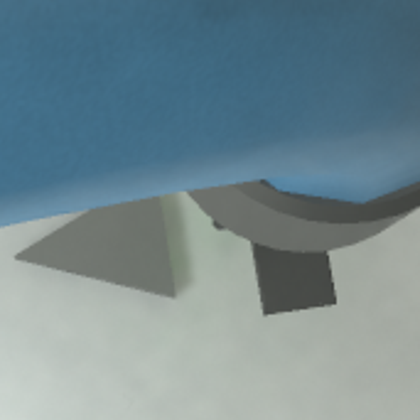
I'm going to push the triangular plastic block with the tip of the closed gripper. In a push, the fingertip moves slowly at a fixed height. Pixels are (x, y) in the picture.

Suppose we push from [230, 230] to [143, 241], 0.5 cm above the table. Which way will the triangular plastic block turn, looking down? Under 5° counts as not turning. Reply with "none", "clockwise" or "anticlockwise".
none
